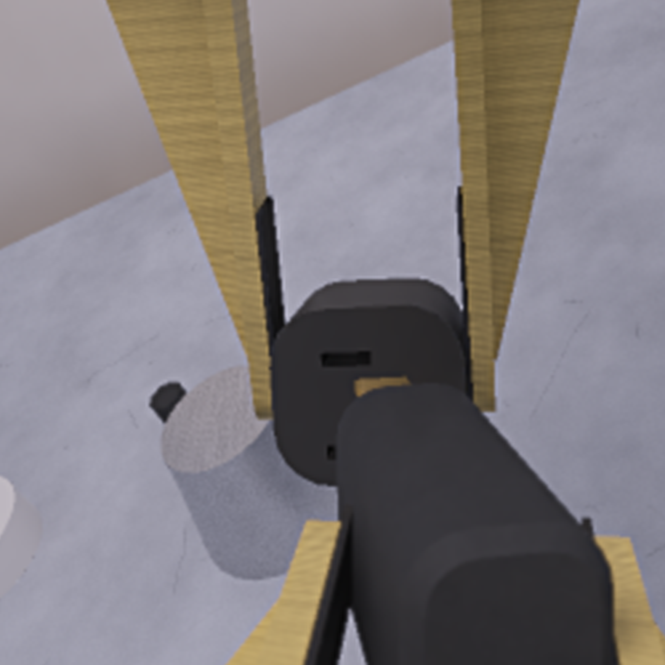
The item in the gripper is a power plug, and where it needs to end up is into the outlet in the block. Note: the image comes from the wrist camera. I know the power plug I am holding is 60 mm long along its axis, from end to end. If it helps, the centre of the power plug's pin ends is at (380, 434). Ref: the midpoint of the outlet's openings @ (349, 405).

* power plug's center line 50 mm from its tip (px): (480, 631)
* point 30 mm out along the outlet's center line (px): (314, 490)
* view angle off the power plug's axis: 19 deg
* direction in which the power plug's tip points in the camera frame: [-0.18, -0.05, 0.98]
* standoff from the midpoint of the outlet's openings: 11 mm
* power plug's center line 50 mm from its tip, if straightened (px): (320, 647)
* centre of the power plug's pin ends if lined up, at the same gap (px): (338, 432)
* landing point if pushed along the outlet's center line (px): (388, 407)
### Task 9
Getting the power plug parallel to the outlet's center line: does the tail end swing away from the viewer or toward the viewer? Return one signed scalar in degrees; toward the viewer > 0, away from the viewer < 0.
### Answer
-6
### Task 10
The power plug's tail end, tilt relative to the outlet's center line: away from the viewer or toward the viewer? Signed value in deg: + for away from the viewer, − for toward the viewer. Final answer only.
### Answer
-6
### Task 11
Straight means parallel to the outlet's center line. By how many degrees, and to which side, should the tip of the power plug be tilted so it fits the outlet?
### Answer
13° to the right
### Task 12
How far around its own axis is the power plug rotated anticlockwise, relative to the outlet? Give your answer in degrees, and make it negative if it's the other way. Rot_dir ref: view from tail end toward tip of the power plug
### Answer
-2
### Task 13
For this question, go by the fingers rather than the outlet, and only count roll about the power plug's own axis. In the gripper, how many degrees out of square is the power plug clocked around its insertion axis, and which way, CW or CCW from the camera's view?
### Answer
2° CCW
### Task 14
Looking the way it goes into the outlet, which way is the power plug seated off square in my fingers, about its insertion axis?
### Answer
Counterclockwise
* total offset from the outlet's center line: 5 mm
